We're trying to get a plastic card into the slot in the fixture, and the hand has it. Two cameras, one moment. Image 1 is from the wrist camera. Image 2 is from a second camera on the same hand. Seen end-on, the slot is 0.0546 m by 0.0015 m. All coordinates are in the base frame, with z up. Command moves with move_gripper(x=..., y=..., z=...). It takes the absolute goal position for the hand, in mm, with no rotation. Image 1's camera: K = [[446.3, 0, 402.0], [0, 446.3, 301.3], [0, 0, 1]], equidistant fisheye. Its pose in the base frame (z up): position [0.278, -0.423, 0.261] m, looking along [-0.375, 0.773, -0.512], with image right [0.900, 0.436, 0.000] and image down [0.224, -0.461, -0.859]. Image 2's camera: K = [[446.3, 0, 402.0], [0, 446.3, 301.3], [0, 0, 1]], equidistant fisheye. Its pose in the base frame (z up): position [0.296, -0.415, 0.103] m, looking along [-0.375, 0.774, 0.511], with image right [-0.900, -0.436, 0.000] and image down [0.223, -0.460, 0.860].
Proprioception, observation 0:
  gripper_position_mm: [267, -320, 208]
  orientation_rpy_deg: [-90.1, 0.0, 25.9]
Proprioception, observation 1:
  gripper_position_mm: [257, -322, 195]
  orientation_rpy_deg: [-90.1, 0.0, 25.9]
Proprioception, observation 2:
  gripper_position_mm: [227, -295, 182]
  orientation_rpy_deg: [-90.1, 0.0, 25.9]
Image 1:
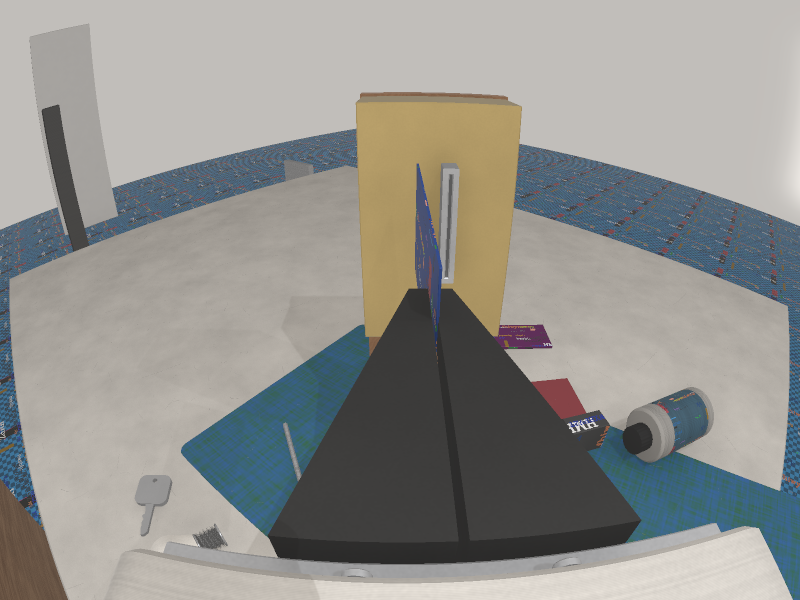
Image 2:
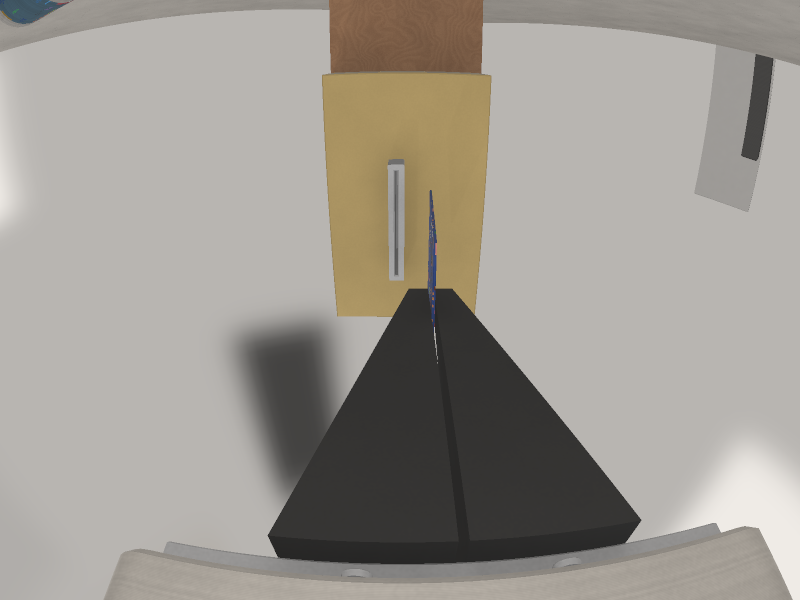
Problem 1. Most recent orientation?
[-90.1, 0.0, 25.9]
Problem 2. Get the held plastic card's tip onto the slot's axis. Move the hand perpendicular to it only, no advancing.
move_gripper(x=241, y=-288, z=174)
